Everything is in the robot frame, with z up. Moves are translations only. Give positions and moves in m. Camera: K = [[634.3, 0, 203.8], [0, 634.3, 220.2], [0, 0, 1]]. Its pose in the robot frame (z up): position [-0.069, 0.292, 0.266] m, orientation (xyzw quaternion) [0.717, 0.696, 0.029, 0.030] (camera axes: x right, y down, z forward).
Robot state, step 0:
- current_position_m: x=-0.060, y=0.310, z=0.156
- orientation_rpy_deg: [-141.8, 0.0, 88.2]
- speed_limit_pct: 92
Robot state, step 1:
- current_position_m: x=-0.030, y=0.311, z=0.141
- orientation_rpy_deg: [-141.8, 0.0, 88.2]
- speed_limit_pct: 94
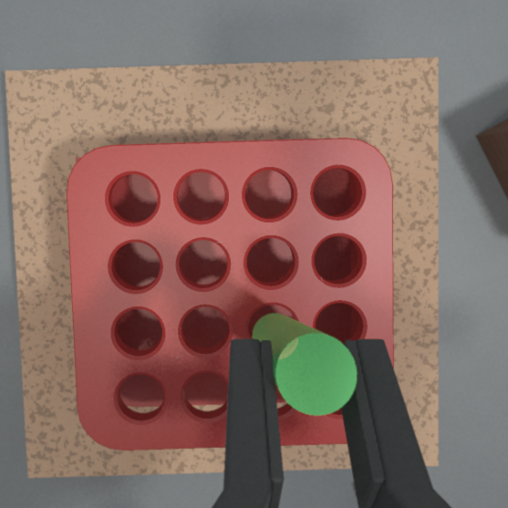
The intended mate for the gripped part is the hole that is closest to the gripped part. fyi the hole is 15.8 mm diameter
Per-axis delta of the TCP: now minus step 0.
x=0.030, y=0.001, z=-0.015

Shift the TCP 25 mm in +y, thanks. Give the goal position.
x=-0.030, y=0.336, z=0.141

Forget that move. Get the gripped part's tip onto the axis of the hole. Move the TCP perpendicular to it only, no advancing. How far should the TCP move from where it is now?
x=0.000, y=0.000, z=0.000
